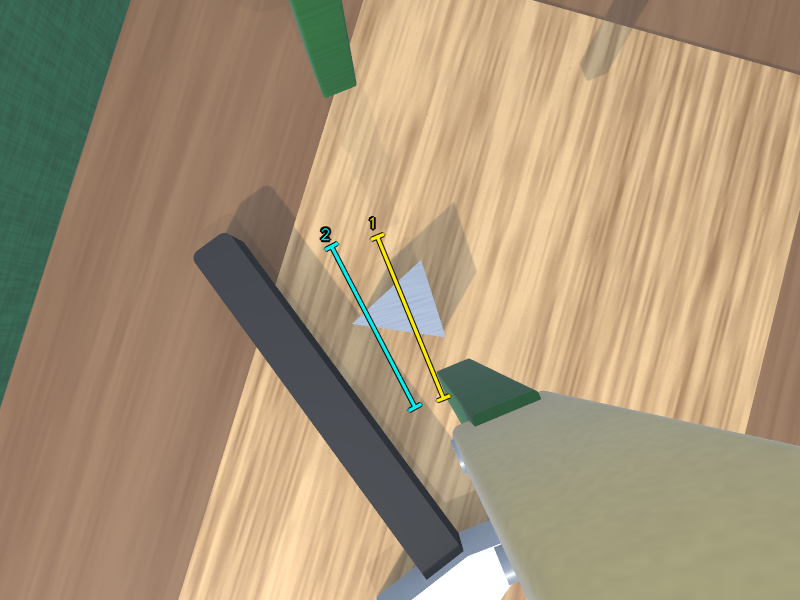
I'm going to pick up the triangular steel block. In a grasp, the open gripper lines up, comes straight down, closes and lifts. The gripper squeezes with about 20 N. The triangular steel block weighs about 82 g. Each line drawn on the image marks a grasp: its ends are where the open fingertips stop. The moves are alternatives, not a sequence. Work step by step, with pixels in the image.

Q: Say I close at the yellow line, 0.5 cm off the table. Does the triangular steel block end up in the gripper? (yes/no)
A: Open fingertips: (377, 236) and (443, 398)
Way in: clear.
The fingers overlap it by 1.5 cm from their tips.
Width at the pads: 2.4 cm
Once gripped, the pads press on it about 25° from head-on.
Weight: about 82 g
Center of mass: (405, 307), 0.1 cm horizontally from the middle of where it's gripped
The pads can hold that.
Answer: yes

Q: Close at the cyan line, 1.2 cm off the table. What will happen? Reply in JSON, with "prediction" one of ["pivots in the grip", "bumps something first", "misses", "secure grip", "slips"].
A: Open fingertips: (331, 246) and (415, 407)
Way in: clear.
The fingers overlap it by 0.8 cm from their tips.
Width at the pads: 0.9 cm
Once gripped, the pads press on it about 25° from head-on.
Weight: about 82 g
Center of mass: (405, 307), 1.5 cm horizontally from the middle of where it's gripped
The pads can hold that.
Answer: {"prediction": "secure grip"}
